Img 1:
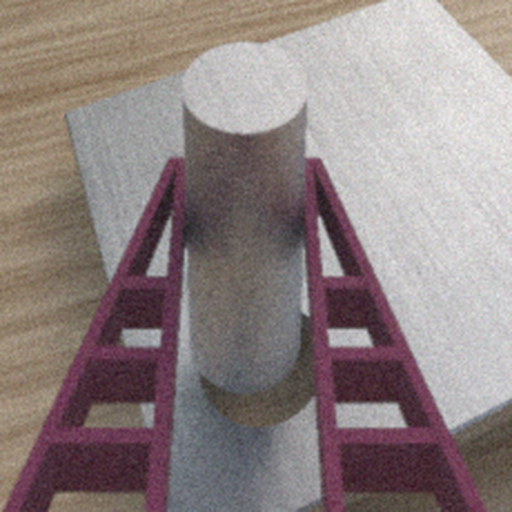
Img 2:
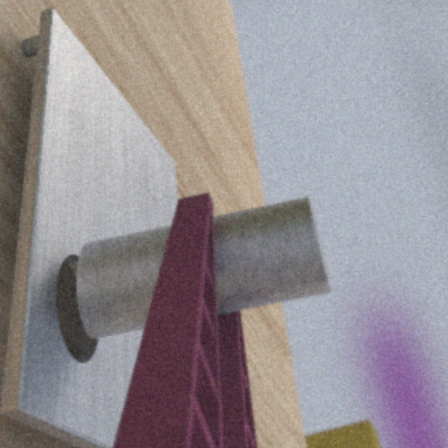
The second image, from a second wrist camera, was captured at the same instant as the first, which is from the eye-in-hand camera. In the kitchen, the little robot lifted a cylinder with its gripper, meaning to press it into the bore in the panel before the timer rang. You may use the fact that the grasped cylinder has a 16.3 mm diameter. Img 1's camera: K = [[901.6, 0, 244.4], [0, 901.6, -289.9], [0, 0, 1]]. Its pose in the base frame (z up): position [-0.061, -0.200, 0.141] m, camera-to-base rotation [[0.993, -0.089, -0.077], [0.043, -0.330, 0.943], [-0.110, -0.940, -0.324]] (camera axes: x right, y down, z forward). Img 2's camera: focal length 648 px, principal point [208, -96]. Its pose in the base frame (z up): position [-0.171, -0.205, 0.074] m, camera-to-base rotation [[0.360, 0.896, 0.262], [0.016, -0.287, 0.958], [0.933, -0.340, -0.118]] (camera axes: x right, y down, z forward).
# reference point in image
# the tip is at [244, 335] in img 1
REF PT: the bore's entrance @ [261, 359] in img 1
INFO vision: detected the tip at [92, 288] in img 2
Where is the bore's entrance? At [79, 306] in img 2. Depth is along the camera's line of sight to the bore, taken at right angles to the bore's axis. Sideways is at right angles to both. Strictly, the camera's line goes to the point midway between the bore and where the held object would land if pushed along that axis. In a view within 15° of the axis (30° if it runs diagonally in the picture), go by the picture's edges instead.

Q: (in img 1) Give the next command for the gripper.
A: Swing the cylinder's back end 6.2° left, pivoting on its tip. Shift the cylinder 2 mm right and 1 mm towards the camera. Then slide it straight in.
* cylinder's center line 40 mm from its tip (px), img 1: [244, 115]
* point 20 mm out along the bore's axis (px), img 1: [246, 256]
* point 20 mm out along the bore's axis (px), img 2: [174, 278]
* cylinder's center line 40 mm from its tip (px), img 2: [294, 248]
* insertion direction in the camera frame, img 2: [-0.93, 0.34, 0.12]
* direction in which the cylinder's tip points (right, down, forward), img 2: [-0.97, 0.24, 0.08]
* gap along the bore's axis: 3 mm
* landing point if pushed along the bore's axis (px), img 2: [75, 293]
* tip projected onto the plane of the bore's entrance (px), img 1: [247, 352]
